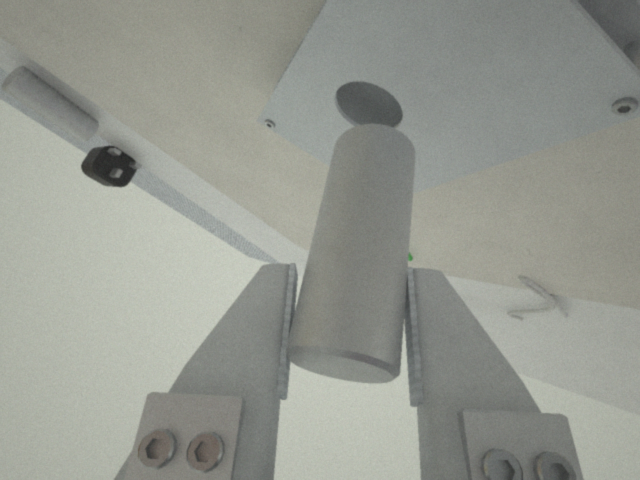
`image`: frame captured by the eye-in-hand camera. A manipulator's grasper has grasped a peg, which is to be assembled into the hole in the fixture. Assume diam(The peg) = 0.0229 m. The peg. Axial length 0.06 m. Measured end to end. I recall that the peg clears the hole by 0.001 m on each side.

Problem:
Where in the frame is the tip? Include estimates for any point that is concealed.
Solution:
(374, 153)
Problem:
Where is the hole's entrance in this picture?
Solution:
(367, 109)
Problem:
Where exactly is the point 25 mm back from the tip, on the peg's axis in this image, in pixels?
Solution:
(362, 226)
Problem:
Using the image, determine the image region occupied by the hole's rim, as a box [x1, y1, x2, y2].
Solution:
[334, 81, 402, 132]
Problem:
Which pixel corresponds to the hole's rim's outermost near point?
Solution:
(376, 85)
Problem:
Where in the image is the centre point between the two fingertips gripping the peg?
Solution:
(350, 271)
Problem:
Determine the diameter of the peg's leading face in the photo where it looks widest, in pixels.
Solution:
74
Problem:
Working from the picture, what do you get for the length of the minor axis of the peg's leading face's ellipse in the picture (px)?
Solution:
54
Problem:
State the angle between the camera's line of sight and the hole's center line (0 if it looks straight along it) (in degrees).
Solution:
53.2
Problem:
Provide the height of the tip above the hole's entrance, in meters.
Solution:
0.0250
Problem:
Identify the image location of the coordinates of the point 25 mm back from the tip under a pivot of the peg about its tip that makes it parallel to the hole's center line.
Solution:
(342, 231)
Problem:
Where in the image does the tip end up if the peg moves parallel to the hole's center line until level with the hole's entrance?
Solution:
(402, 85)
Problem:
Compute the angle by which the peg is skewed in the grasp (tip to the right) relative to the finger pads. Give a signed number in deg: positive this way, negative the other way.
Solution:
+7.9
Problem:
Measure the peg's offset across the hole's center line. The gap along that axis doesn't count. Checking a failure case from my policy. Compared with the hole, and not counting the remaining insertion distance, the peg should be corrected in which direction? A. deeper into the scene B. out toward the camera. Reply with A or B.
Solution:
A
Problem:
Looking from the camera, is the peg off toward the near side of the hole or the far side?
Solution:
Near side
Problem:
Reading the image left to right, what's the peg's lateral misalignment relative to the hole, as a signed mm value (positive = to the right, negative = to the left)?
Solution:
+7.2 mm
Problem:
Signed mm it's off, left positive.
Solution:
-7.2 mm
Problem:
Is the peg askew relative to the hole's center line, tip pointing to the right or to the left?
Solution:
left
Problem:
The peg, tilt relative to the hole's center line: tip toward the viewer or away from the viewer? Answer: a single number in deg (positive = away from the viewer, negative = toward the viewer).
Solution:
+15.5
